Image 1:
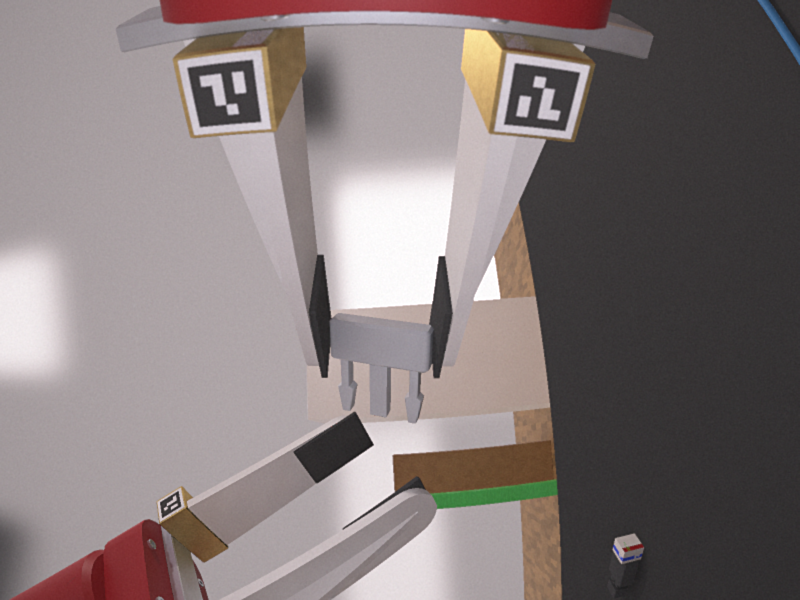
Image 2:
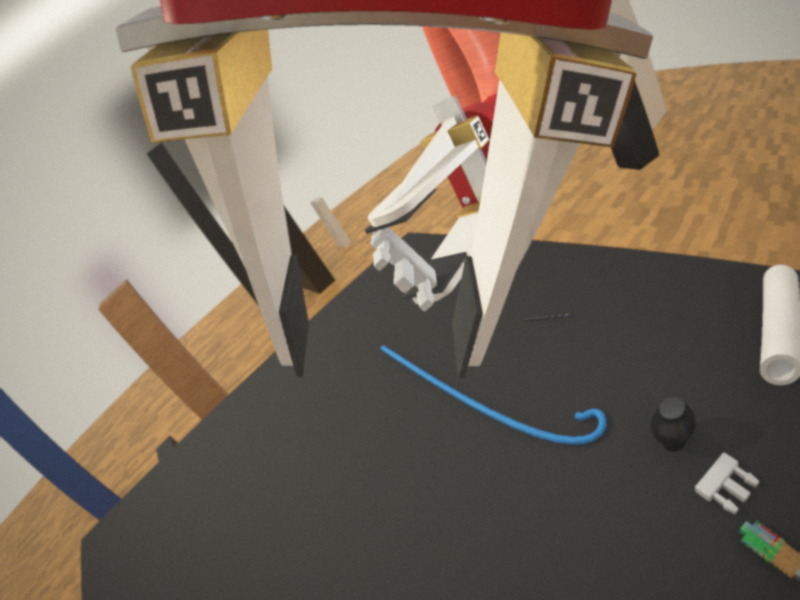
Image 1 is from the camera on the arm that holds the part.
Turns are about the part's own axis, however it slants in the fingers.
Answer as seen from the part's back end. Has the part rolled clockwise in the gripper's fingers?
yes
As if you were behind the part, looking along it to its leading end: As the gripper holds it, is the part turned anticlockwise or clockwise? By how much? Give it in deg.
clockwise, 18.5°
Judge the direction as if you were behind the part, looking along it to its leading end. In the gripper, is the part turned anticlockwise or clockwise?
clockwise
